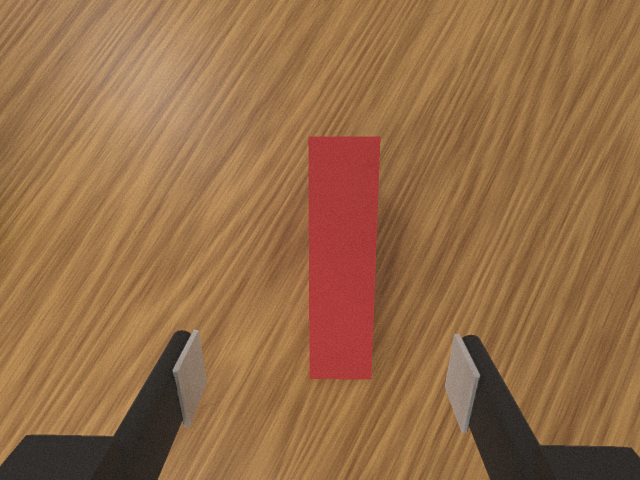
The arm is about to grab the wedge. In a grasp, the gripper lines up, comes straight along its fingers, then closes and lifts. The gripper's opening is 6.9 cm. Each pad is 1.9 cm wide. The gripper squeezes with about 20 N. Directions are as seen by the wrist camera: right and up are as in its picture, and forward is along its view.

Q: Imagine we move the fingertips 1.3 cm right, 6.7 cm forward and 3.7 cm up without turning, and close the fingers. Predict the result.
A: It's held firmly, and lifts cleanly.

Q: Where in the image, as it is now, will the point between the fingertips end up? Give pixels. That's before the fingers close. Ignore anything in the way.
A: (351, 232)

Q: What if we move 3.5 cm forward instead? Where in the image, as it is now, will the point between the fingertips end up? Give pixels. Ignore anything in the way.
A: (324, 329)

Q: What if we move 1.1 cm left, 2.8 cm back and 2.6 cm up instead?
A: (274, 277)

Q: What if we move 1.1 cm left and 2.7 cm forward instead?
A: (294, 335)

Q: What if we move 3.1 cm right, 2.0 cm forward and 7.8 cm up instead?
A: (418, 105)
